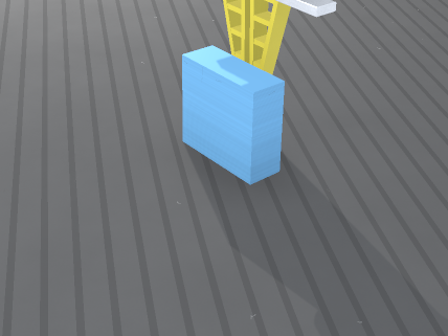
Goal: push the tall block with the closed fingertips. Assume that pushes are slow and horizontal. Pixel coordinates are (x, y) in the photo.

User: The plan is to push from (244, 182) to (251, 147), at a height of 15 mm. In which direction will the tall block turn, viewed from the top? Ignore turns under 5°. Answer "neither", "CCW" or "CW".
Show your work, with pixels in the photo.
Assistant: In the photo, it goes mostly up.
The center of mass is at (230, 113). Projected to the push's height, it's at (230, 134).
The push's line passes right of the center of mass.
Pushing up, right of the center of mass, turns it counterclockwise.
Answer: CCW
